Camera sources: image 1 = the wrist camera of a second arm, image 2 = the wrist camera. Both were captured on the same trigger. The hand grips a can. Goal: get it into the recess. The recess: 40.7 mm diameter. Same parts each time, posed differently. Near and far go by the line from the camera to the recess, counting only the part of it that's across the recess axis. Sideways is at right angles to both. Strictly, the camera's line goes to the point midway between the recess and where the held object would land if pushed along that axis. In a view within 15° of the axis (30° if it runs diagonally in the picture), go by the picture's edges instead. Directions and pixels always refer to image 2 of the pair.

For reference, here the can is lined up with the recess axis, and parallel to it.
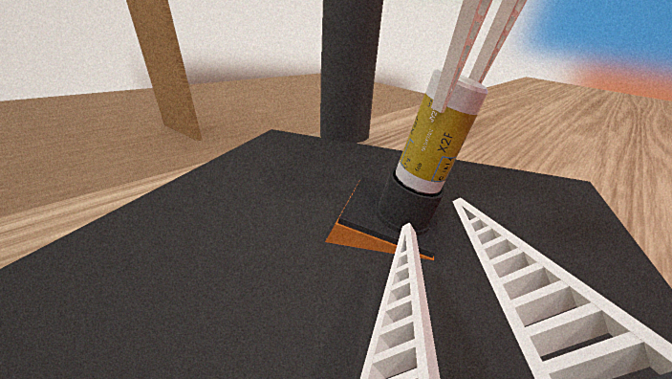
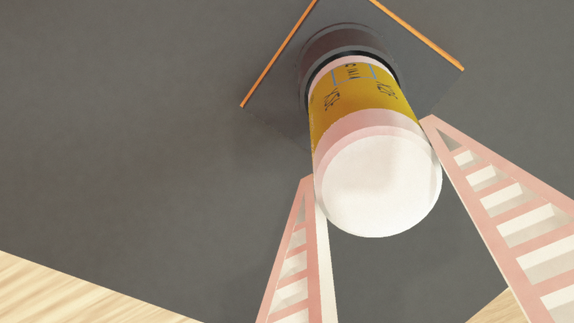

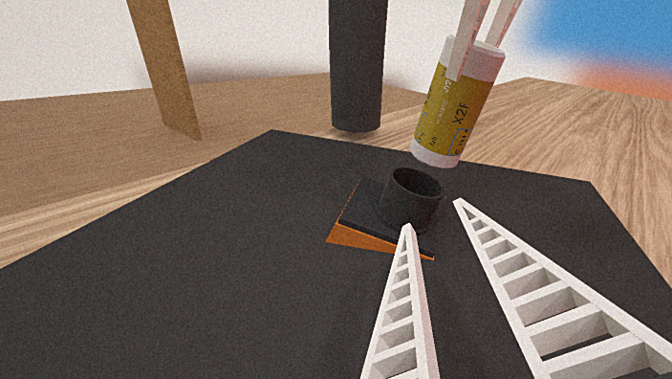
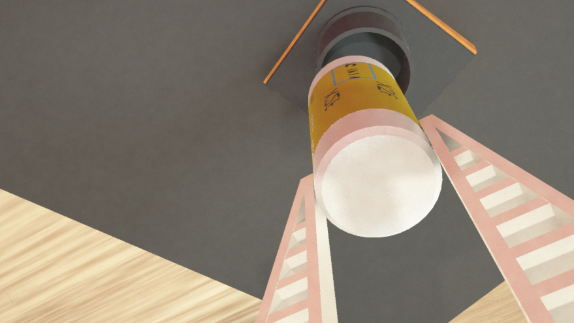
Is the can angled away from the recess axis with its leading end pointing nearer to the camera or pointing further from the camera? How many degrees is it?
1° further
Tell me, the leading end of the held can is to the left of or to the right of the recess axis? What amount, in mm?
6 mm left
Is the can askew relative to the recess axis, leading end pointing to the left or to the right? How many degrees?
5° left
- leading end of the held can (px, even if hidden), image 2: (352, 98)
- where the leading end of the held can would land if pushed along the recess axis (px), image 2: (351, 81)
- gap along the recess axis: 21 mm

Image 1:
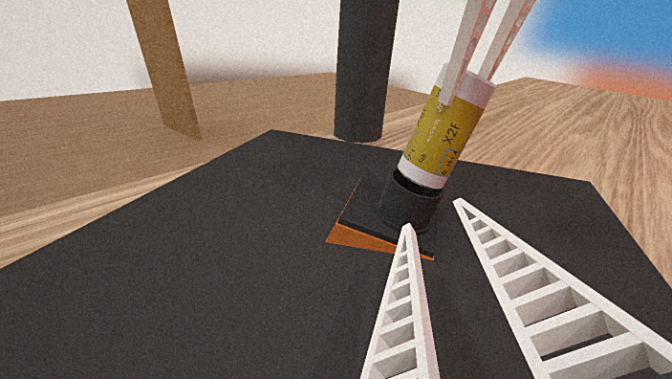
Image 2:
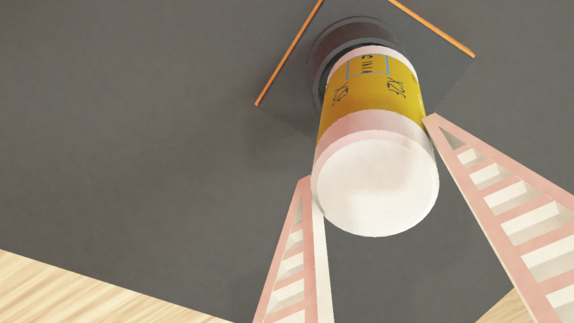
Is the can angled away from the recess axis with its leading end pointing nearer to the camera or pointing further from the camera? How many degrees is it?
1° nearer
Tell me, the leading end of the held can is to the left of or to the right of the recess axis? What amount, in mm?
3 mm right
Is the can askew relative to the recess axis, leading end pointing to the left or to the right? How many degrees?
8° right
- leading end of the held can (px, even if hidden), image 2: (371, 88)
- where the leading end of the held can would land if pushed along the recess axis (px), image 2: (370, 84)
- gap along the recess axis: 5 mm
